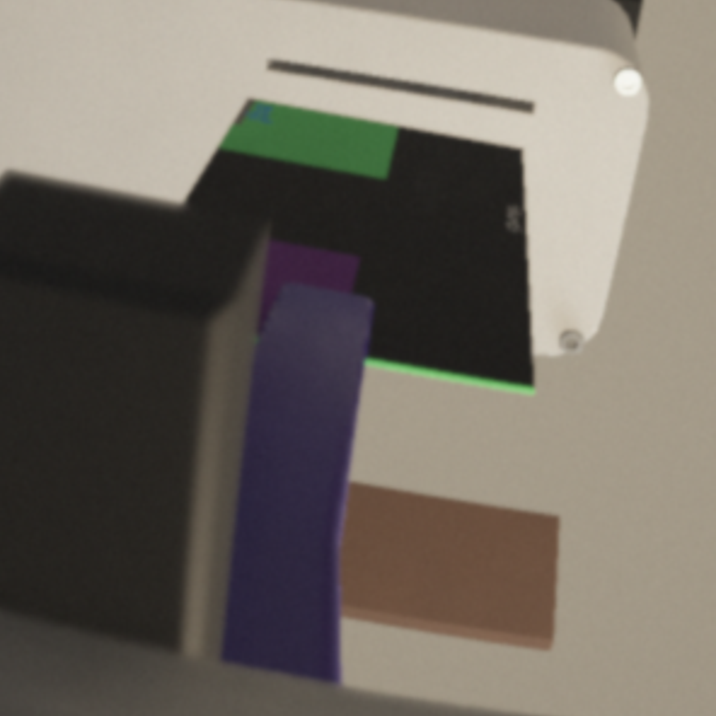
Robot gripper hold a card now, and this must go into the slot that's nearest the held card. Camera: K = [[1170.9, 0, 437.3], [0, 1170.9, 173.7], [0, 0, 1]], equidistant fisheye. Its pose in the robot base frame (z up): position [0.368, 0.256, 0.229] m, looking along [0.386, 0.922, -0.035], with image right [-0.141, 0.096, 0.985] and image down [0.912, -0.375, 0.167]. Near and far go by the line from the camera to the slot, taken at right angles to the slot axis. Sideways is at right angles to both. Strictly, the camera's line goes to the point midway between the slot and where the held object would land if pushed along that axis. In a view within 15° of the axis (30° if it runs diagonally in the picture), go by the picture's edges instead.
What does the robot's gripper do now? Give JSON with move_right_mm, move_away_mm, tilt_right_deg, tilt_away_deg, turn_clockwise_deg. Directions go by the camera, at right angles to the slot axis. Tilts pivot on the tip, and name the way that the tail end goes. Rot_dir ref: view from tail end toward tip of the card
{"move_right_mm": -0.5, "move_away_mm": -3.0, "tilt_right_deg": -2, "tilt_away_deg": 1, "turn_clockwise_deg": -2}
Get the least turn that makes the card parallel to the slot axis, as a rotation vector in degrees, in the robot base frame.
[3, 0, 0]
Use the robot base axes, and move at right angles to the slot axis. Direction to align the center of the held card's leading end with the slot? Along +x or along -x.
-x
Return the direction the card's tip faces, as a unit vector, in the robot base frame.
[0.01, 1.00, -0.05]
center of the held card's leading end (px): (385, 124)
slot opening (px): (398, 85)
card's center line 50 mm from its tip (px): (355, 233)
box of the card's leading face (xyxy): [255, 98, 516, 150]
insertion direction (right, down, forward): [0.10, -0.38, 0.92]
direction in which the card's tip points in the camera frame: [0.05, -0.37, 0.93]
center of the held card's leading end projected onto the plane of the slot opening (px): (395, 99)
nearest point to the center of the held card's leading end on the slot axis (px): (388, 109)
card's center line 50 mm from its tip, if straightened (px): (340, 234)
